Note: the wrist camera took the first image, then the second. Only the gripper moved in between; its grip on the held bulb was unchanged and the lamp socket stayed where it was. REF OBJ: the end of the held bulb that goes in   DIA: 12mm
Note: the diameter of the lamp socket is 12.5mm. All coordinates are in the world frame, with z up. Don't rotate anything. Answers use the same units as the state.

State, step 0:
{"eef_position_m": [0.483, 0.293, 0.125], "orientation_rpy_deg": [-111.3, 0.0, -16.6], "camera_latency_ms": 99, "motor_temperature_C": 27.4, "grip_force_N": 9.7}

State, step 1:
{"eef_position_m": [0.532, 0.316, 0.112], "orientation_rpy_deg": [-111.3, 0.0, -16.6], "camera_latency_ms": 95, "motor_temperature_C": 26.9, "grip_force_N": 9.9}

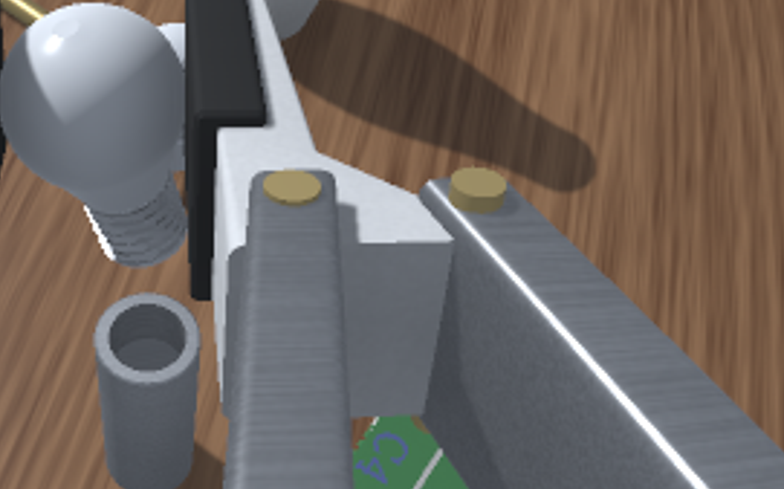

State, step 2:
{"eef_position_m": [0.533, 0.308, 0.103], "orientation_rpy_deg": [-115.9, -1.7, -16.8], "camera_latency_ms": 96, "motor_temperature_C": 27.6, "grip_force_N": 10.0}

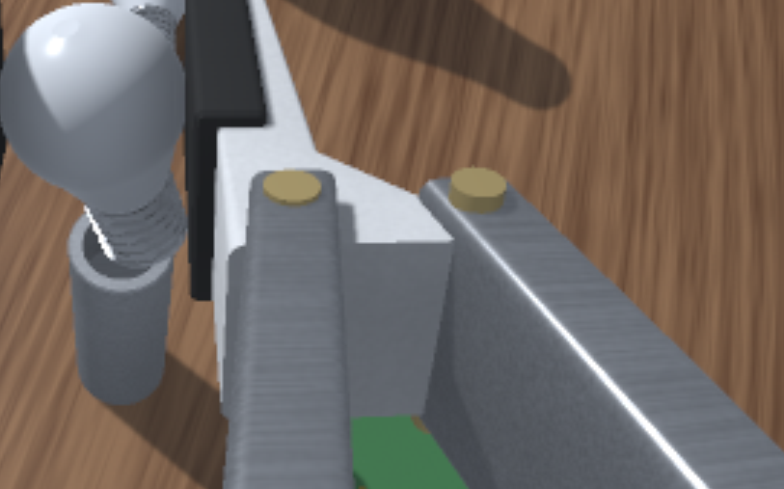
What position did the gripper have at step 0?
[0.483, 0.293, 0.125]
